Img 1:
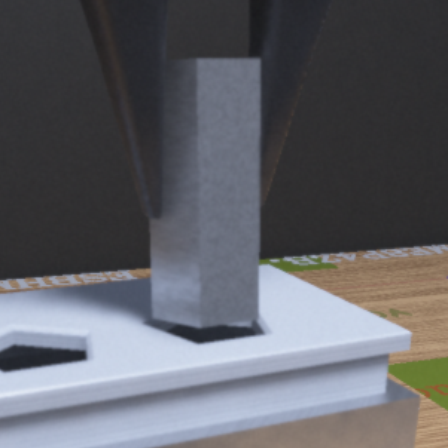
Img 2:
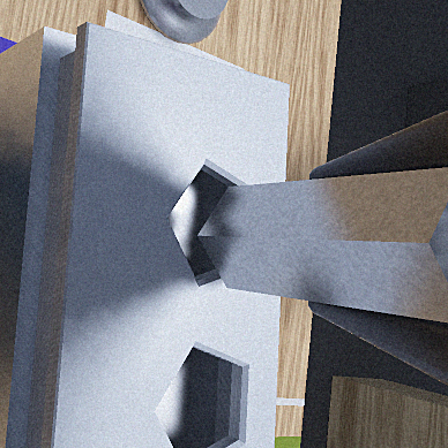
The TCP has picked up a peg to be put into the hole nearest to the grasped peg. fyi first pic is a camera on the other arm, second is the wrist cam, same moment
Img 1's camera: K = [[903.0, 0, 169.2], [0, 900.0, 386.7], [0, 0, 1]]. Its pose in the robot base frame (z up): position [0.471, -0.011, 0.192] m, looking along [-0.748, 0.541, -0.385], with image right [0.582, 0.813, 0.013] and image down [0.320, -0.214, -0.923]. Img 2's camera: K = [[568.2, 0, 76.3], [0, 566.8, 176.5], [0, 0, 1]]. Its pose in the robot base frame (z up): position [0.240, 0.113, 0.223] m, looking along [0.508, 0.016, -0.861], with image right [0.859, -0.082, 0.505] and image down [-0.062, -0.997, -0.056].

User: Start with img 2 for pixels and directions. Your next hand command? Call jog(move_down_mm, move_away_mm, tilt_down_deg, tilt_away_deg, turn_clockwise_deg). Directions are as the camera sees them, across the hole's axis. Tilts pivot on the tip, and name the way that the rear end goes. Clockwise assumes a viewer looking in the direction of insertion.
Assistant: jog(-2.9, -3.7, 1, 6, 2)
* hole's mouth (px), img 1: (209, 321)
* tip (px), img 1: (207, 314)
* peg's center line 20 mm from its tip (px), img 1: (206, 217)
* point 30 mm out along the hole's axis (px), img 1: (214, 179)
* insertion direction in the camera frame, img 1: [-0.01, 0.92, 0.39]
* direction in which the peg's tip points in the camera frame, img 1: [0.02, 0.95, 0.30]
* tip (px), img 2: (240, 237)
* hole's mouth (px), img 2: (217, 223)
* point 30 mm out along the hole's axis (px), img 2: (342, 226)
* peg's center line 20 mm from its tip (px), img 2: (313, 239)
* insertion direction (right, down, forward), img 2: [-0.50, 0.06, 0.86]
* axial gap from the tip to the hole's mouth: 3.1 mm
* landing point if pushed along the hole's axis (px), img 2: (230, 237)
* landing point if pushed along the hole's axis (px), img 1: (206, 328)
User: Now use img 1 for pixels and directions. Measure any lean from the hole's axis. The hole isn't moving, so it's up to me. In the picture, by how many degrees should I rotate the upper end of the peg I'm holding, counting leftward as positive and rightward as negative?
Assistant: -2°
